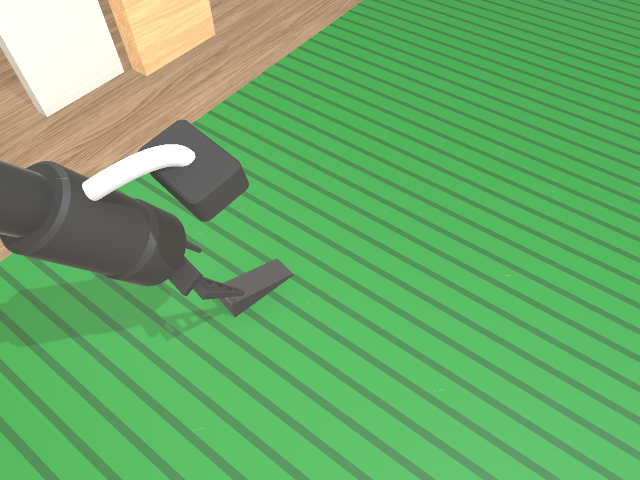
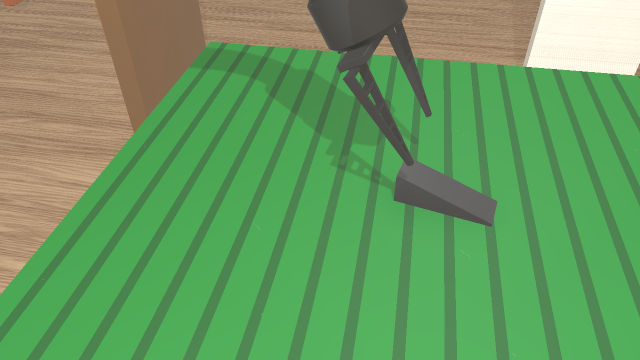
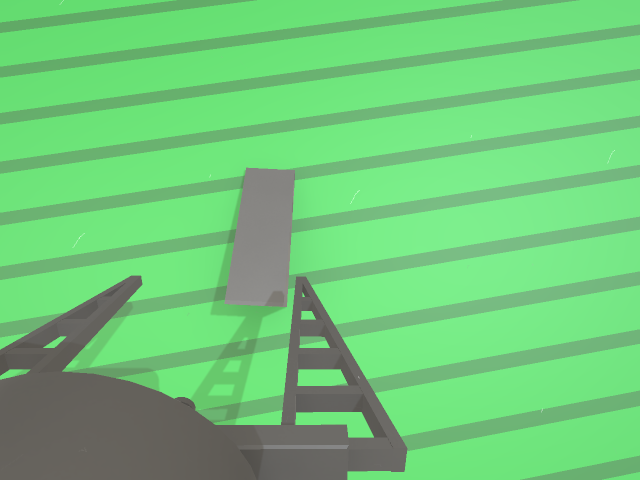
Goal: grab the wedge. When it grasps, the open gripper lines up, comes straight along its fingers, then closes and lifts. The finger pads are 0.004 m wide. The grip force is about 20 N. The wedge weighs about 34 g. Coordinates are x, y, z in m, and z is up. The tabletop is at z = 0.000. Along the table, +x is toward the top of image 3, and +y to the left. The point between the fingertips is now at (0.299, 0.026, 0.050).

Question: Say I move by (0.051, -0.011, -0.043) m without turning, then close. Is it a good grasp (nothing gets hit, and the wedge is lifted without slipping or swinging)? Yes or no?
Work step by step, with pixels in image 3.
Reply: Open fingertips: (200, 197) and (318, 198)
Their height above the table: 0.007 m
Way in: clear.
The fingers overlap it by 0.006 m from their tips.
Width at the pads: 0.029 m
Once gripped, the pads press on it head-on.
Weight: about 34 g
Center of mass: (262, 251)
The pads can hold that.
Answer: Yes

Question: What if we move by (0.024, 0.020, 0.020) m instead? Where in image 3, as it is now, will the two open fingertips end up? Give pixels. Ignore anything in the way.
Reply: (75, 217) and (245, 219)

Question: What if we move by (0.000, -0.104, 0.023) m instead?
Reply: (383, 275) and (556, 276)
